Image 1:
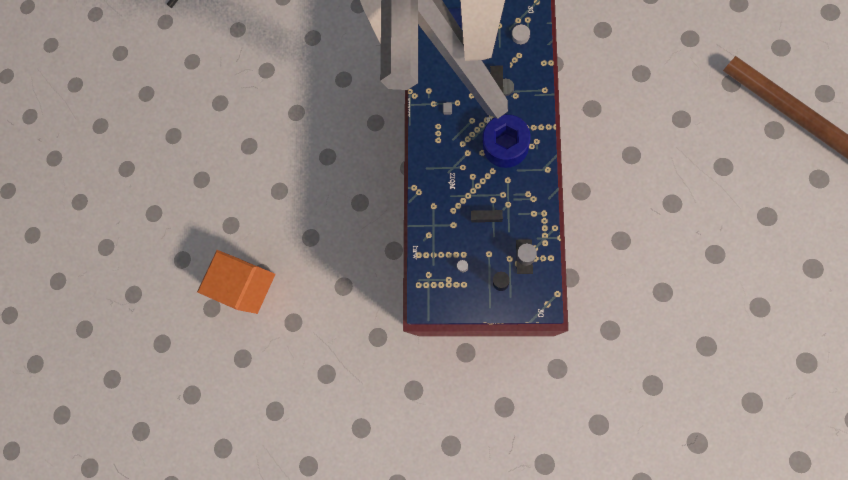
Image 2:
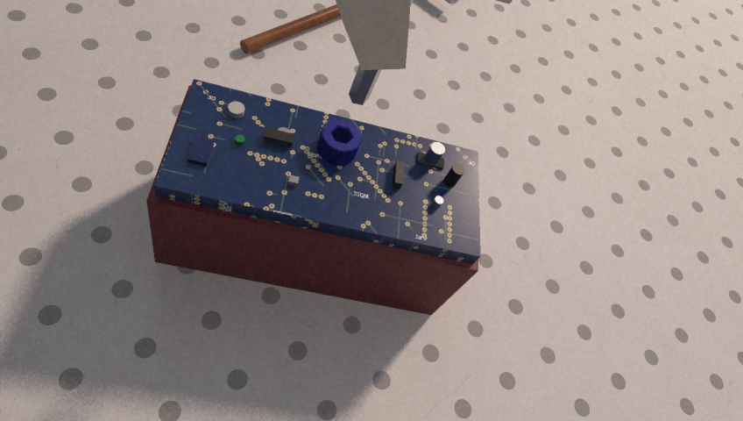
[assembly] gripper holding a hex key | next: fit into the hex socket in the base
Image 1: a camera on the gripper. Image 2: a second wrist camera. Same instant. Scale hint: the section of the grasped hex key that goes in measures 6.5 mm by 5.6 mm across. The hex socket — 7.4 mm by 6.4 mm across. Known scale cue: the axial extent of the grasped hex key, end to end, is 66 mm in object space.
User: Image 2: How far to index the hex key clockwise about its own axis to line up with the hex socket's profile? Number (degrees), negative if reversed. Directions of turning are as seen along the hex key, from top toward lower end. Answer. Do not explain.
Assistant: 1
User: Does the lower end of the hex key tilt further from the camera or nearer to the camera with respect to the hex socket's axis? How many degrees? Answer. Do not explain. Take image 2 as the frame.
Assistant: Further, 17 degrees
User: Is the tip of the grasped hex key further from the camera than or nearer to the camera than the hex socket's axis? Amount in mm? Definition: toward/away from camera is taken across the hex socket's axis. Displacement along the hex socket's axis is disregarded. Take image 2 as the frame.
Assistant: Nearer, 2.7 mm
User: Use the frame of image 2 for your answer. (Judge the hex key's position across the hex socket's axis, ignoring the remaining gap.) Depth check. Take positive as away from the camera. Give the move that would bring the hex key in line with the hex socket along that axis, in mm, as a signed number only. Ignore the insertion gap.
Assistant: +2.7
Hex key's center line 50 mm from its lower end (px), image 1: (427, 8)
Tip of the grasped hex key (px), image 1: (497, 107)
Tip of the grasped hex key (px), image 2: (358, 96)
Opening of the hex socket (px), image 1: (506, 136)
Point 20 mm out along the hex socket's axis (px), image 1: (507, 110)
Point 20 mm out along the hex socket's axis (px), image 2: (356, 96)
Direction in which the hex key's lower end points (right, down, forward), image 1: [0.39, 0.20, 0.90]
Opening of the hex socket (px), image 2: (342, 134)
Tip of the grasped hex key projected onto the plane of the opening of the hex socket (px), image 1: (497, 137)
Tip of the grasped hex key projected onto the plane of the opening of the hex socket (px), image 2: (341, 140)
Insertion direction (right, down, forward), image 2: [-0.27, 0.50, 0.82]
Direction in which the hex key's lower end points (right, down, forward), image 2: [-0.20, 0.24, 0.95]
